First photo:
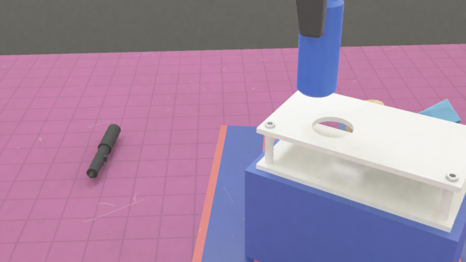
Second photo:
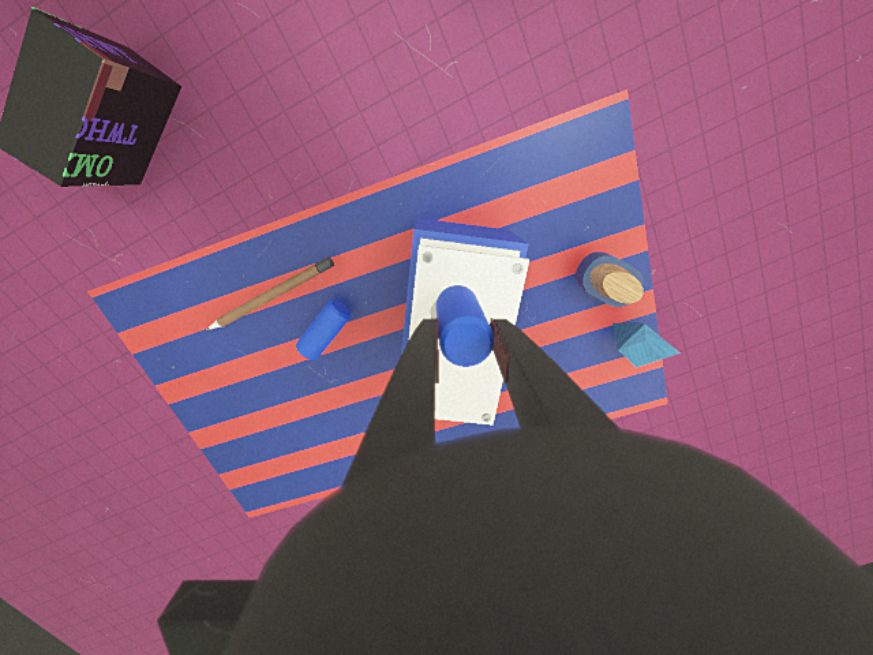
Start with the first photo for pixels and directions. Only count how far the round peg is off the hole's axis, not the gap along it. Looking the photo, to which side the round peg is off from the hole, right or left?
Left

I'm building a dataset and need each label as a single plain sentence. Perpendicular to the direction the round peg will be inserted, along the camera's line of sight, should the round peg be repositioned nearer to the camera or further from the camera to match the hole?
It should be repositioned nearer to the camera.

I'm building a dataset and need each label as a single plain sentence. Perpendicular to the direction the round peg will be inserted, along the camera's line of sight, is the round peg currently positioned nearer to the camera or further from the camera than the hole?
It is positioned further from the camera.
